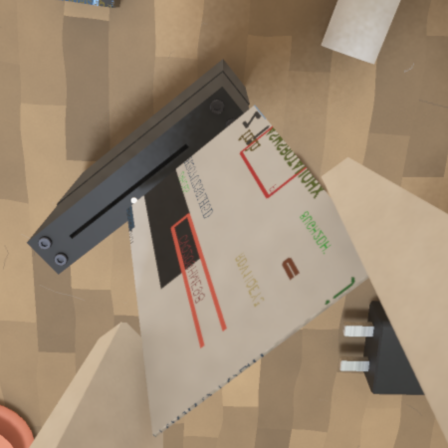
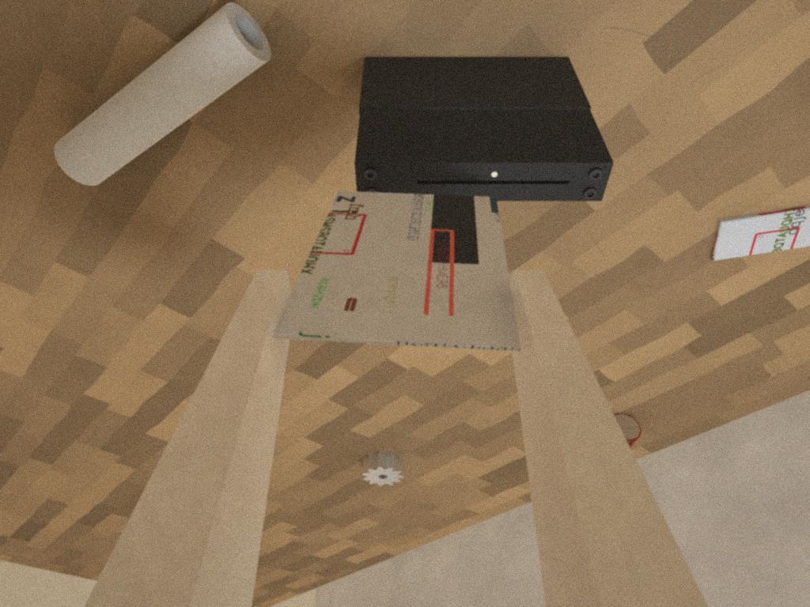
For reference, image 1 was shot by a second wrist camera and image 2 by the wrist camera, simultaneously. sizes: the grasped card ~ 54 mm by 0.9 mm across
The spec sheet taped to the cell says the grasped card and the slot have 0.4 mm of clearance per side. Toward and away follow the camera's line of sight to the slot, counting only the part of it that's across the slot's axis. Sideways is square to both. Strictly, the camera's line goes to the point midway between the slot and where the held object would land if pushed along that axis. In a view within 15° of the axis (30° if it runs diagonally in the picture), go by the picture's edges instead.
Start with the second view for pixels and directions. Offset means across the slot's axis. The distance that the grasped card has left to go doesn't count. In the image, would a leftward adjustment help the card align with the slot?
No

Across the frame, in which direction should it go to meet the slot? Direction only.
right

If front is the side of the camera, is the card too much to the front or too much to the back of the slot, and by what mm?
Too much to the front, 6.3 mm.

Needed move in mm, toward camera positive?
-6.3 mm

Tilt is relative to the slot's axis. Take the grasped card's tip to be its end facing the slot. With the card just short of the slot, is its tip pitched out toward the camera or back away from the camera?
Back away from the camera

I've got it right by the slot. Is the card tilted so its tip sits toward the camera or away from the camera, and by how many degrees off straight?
Tip away from the camera, 15°

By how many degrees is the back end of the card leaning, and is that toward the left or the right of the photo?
2°, toward the left.

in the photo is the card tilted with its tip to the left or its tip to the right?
right

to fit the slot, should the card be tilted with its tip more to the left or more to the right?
left
